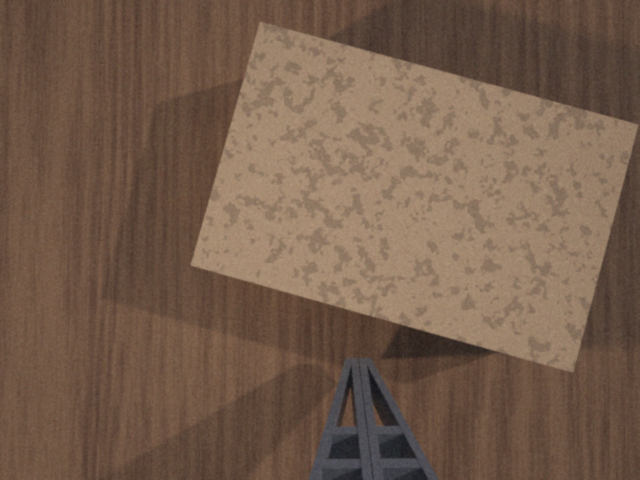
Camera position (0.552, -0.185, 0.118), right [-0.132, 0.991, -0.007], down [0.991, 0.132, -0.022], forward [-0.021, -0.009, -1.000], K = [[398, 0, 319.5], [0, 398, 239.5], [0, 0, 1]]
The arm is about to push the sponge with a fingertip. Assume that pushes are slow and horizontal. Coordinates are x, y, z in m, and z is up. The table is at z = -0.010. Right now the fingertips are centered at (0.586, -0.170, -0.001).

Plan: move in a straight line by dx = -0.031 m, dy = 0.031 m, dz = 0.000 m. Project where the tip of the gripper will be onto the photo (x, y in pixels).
(473, 278)

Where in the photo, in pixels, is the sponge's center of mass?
(403, 201)

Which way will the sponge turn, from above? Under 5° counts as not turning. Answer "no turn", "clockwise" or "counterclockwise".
counterclockwise
